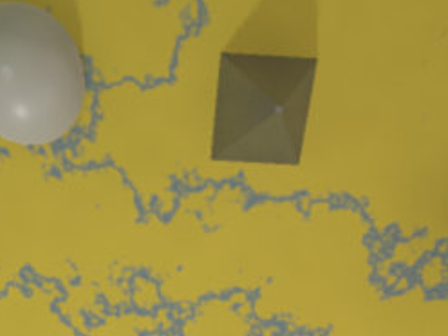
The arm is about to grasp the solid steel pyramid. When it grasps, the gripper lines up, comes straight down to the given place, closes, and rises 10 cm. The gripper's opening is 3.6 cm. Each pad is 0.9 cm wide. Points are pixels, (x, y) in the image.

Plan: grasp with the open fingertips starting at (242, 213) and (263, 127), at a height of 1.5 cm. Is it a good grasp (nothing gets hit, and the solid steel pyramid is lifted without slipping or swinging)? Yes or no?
No
